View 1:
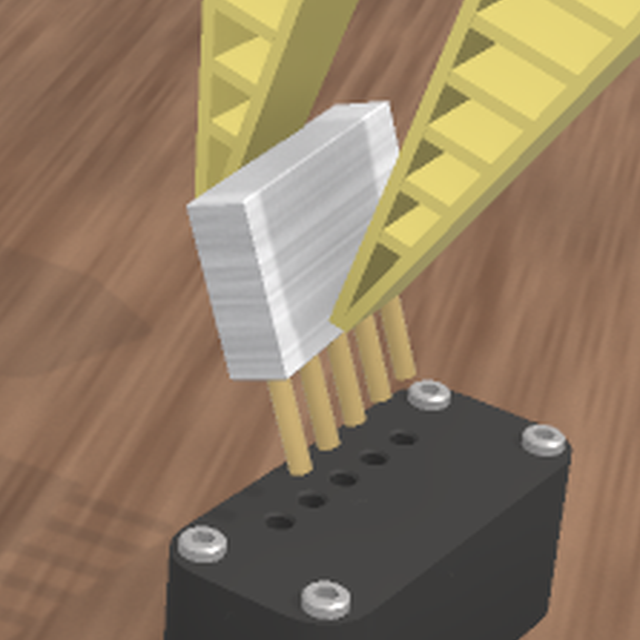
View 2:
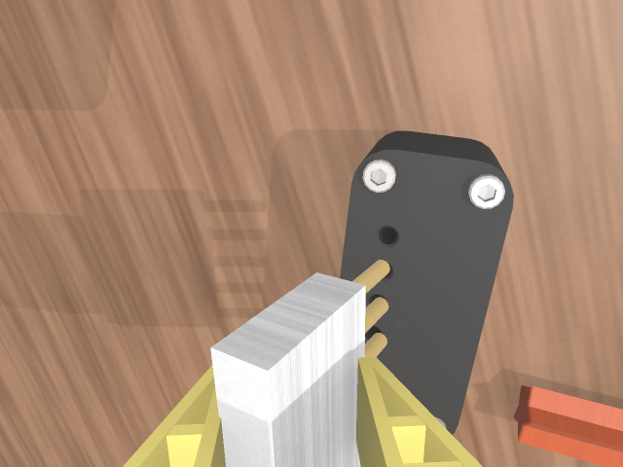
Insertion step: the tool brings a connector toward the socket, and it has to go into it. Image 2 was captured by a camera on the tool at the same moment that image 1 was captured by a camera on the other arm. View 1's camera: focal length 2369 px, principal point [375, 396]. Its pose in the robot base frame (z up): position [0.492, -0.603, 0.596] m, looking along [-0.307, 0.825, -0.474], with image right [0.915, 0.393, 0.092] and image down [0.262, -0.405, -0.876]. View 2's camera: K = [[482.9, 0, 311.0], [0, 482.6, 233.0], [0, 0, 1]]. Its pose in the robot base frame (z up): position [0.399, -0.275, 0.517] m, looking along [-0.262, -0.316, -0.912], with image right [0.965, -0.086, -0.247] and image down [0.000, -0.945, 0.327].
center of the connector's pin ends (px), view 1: [355, 421]
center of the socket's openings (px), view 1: [343, 477]
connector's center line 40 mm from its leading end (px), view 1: [292, 155]
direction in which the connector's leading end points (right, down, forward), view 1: [0.21, 0.91, 0.36]
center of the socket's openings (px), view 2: [377, 303]
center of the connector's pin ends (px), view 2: [380, 339]
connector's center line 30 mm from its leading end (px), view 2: [294, 435]
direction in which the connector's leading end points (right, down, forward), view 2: [0.54, -0.32, 0.78]
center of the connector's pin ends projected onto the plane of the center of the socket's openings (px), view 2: [386, 313]
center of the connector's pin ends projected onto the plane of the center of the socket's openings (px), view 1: [348, 487]
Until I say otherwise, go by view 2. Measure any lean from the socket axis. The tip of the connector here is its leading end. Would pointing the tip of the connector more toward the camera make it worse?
Yes
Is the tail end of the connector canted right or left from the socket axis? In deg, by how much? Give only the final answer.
left, 18.1 degrees
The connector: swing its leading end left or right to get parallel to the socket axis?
left
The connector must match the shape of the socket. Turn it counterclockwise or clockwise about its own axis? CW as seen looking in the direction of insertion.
clockwise
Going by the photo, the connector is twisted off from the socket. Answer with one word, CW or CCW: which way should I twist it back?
CW
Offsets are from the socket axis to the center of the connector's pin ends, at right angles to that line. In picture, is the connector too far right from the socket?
Yes
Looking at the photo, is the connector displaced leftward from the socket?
No
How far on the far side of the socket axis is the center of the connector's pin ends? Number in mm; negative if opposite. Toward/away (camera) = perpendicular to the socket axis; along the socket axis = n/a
1.7
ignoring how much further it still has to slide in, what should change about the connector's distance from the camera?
make it closer
